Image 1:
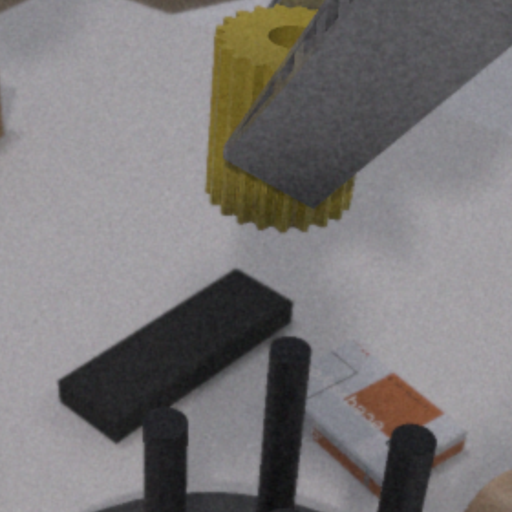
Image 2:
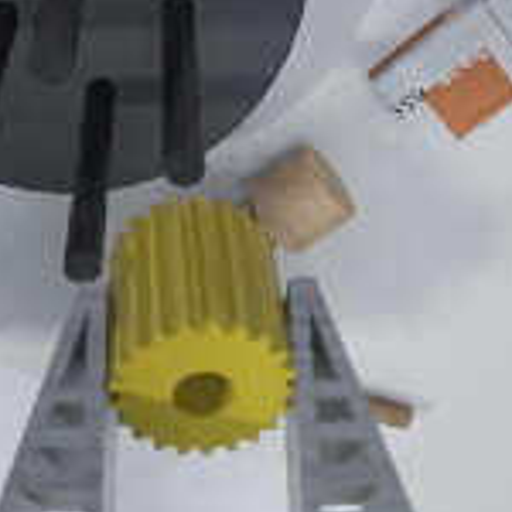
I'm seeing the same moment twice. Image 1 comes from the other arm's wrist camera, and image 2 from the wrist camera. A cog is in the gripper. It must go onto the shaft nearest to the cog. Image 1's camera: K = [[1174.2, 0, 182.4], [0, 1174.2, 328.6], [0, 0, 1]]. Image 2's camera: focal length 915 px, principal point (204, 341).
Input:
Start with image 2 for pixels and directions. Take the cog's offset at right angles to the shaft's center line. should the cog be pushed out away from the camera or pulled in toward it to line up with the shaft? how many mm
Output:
pushed out away from the camera, 3.9 mm
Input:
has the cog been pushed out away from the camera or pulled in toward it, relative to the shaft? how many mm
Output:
pulled in toward the camera, 3.9 mm
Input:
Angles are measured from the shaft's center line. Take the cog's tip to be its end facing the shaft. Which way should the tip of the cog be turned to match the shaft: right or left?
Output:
Right
